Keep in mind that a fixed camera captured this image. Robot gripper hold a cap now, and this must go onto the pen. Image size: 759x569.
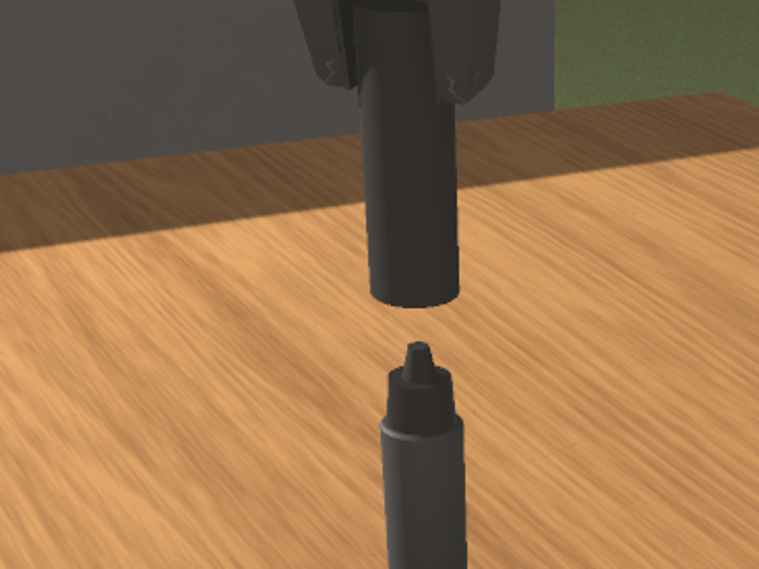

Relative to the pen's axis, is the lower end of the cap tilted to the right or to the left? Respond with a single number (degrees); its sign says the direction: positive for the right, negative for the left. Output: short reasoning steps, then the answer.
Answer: Lower end at (415,292)
50 mm back along its center line: (402,3)
If it were straight, that would be at (402,3)
The difference has a component of 0.0 px to the right
At about 6.0 px/mm, that's 0.0 / 6.0 = 0.0 mm
Its upper end leans asin(0.0 / 50) = 0° that way
So: 0

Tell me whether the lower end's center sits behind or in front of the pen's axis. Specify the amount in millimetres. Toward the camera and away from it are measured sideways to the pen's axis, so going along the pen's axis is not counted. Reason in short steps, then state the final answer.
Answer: Lower end at (415,292), pen at (418,345)
Gap along the axis ≈ 10.3 mm
Pushed straight on, it lands at (417,345)
Its miss has a component of 0.2 px away from the viewer
Scale that way ≈ 2.02 px/mm
Offset = 0.2 / 2.02 = 0.1 mm
So: 0.1 mm behind

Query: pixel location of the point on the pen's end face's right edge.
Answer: (429,345)

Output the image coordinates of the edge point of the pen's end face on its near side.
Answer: (418,349)

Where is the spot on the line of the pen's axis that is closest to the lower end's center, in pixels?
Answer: (416,292)
